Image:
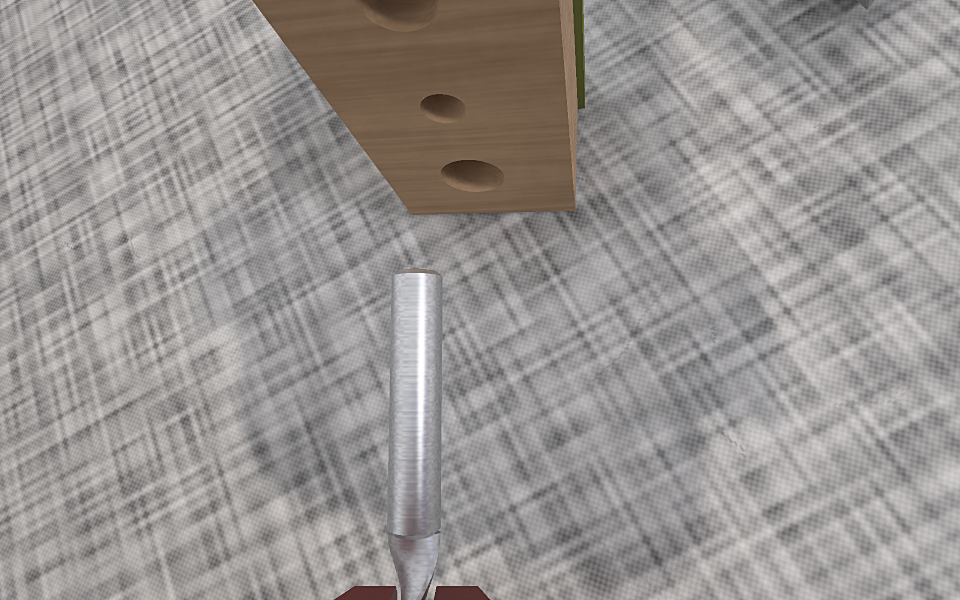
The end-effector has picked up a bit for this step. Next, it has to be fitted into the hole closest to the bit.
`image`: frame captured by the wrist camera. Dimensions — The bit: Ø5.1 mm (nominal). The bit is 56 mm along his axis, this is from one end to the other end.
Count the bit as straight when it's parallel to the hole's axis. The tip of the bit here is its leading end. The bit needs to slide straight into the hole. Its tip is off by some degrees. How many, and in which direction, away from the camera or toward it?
9 degrees, toward the camera.

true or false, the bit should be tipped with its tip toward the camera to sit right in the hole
false

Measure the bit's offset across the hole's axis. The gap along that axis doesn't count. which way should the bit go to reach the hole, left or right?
right

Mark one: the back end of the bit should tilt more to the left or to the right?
left

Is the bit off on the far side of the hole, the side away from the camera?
No

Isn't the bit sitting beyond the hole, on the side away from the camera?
No

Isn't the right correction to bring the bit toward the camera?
No
